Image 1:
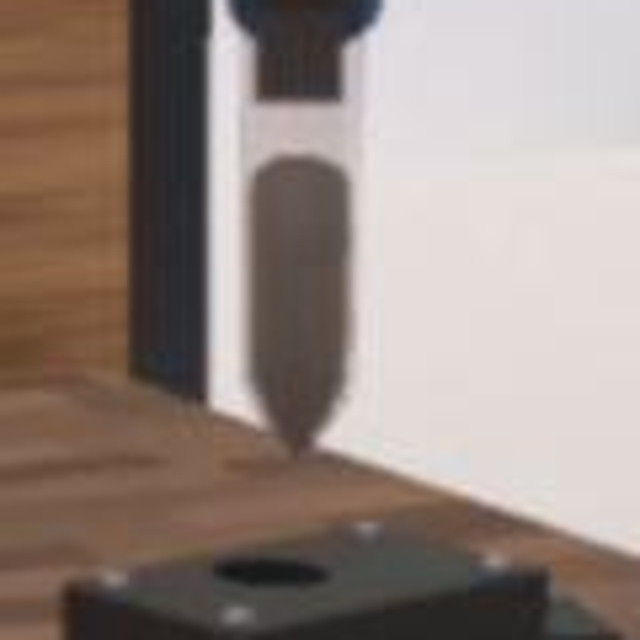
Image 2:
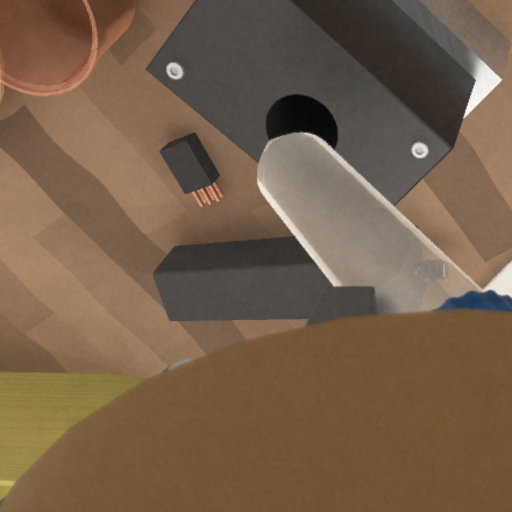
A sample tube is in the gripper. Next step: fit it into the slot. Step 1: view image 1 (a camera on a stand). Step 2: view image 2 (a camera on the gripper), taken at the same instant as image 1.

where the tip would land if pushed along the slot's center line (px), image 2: (300, 115)
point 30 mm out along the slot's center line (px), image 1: (272, 377)
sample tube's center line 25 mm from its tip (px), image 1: (298, 331)
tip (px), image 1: (296, 448)
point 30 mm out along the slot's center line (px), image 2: (261, 184)
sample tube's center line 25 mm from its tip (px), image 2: (313, 190)
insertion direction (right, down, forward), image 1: [0.02, 0.99, 0.12]
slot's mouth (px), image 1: (270, 572)
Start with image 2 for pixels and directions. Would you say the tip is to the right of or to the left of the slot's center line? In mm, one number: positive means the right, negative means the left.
0.0
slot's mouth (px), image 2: (301, 130)
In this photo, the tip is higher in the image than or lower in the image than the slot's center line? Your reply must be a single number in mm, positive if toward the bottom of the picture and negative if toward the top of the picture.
-3.6
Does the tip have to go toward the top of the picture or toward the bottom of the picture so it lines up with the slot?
down
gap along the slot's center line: 19.2 mm
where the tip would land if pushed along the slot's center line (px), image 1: (295, 574)
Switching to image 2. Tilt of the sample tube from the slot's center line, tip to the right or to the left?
left
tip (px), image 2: (275, 147)
